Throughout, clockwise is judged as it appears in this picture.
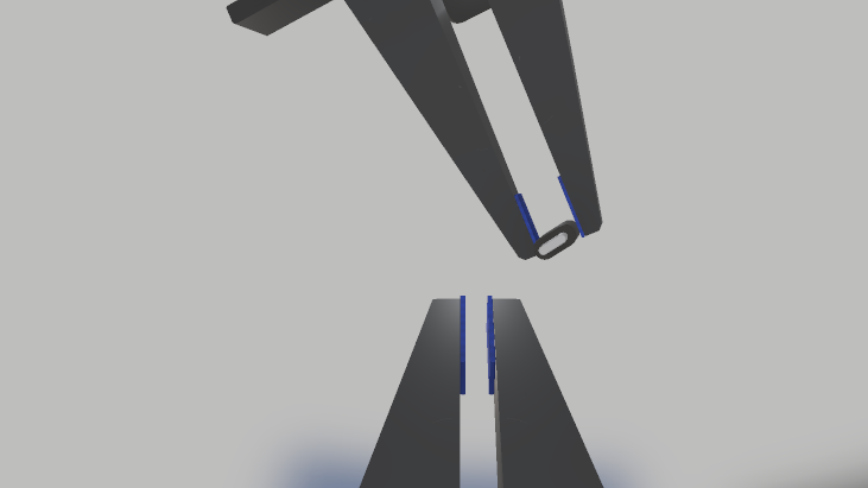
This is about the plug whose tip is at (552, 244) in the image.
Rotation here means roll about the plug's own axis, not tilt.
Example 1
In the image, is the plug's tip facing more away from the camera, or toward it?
Toward
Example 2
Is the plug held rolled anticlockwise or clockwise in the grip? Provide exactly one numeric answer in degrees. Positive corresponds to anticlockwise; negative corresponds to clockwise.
10.4
